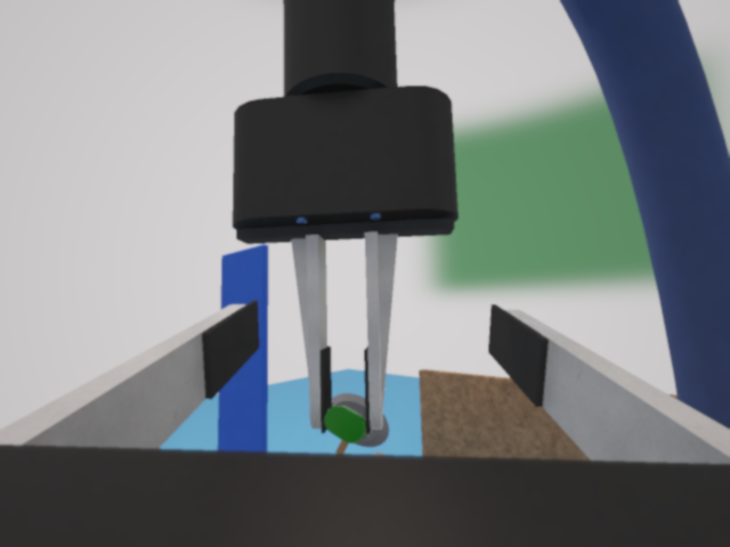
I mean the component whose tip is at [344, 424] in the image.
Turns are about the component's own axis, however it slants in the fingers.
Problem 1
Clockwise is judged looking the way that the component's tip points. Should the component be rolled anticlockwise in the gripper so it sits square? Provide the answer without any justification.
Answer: No
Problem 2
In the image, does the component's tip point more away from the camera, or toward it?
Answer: Toward
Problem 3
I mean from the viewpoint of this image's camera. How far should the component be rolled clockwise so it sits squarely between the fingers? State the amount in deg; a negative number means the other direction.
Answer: -29
